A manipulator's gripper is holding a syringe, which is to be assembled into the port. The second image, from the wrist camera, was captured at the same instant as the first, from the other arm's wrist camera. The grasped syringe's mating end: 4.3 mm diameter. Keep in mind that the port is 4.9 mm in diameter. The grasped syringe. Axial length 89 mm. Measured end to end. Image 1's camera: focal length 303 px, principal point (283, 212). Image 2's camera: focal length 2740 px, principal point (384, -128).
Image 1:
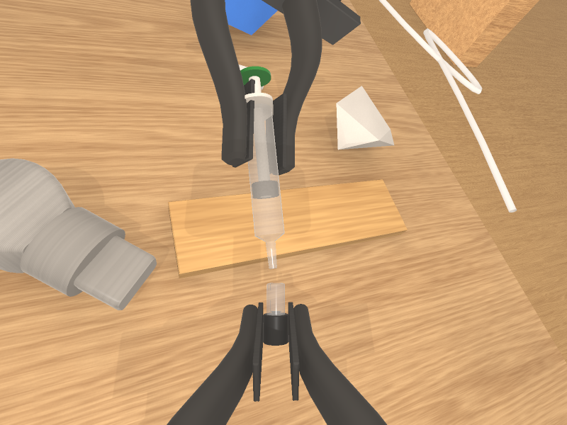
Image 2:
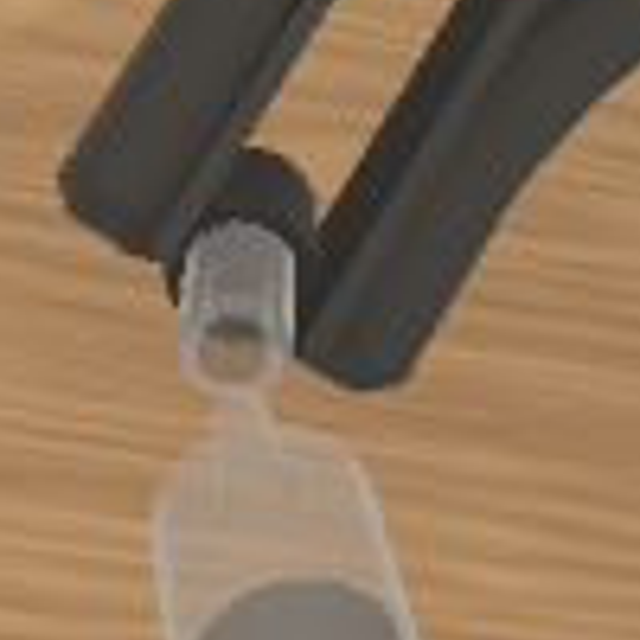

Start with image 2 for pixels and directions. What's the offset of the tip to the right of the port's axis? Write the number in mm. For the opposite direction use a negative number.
0.7

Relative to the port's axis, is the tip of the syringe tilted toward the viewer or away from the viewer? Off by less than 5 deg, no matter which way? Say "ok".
ok

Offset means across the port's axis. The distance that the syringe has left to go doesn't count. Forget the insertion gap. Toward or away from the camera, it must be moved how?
Toward the camera

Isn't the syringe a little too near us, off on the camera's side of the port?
No

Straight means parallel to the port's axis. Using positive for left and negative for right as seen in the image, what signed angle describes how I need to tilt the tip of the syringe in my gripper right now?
-7.5°

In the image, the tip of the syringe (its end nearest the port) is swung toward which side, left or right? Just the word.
left
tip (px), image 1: (273, 268)
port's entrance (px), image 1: (276, 283)
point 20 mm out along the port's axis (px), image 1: (276, 236)
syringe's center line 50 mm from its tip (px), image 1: (262, 156)
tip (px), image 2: (239, 413)
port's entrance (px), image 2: (233, 350)
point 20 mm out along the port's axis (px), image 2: (220, 496)
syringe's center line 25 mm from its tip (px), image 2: (284, 614)
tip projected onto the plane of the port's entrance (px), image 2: (242, 369)
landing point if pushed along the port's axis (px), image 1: (273, 283)

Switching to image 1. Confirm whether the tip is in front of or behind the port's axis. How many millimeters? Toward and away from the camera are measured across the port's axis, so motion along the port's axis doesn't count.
behind, 0.8 mm

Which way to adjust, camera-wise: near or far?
Near.
